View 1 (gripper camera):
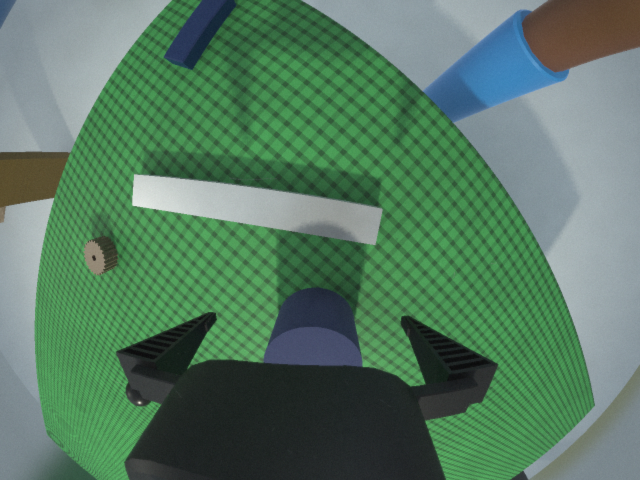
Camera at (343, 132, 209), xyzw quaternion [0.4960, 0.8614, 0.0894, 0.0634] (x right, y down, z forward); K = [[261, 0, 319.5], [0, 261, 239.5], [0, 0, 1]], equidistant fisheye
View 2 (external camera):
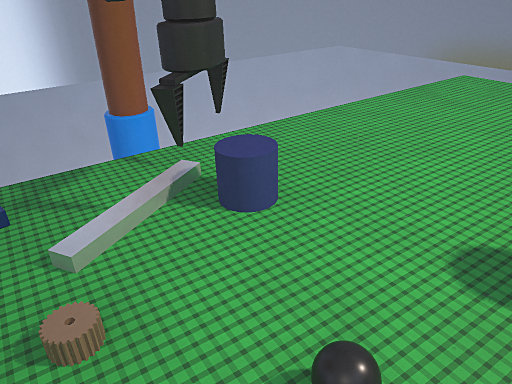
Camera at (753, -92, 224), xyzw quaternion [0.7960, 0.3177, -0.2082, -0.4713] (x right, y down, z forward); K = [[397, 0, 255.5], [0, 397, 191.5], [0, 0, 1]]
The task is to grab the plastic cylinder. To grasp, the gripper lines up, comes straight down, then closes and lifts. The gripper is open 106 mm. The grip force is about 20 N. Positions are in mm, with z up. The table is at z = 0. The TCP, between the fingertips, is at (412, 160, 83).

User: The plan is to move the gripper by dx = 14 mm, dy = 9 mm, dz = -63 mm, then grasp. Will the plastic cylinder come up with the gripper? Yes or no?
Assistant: No
